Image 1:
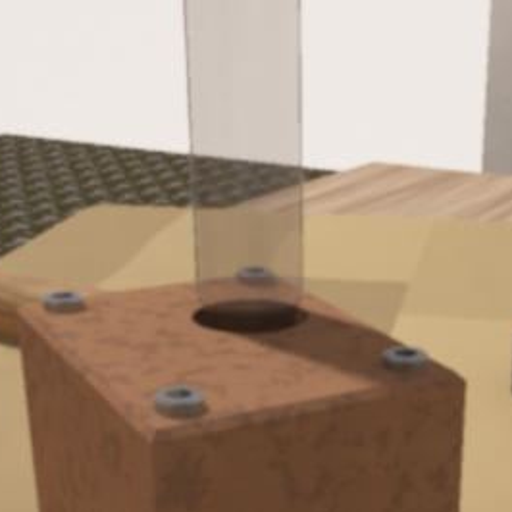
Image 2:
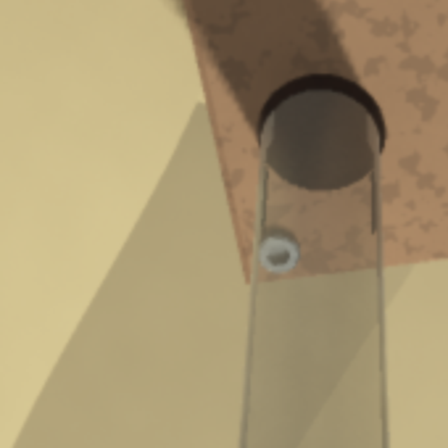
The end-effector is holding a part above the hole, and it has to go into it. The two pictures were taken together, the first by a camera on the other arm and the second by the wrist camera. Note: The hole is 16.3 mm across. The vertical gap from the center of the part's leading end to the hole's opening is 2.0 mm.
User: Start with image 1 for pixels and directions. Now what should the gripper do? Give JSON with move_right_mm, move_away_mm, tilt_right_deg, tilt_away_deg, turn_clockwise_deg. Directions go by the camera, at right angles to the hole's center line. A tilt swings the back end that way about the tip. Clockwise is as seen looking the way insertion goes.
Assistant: {"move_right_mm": -0.1, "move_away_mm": 0.0, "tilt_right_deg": 0, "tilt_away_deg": 0, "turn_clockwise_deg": 0}
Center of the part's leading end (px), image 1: [250, 301]
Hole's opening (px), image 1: [250, 315]
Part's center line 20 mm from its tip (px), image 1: [246, 155]
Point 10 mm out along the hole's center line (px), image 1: [248, 245]
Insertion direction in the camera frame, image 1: [-0.02, 0.91, 0.40]
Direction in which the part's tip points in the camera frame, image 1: [-0.02, 0.91, 0.40]
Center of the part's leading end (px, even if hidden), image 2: [320, 141]
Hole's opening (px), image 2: [321, 134]
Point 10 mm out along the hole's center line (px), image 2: [320, 174]
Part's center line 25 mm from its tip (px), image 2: [318, 250]
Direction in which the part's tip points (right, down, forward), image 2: [0.00, -0.69, 0.73]
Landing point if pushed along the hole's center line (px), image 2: [320, 134]
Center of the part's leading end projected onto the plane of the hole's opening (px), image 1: [250, 315]
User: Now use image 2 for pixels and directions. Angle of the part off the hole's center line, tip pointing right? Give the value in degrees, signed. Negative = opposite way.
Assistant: 0
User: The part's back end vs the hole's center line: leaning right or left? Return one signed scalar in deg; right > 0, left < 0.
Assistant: 0
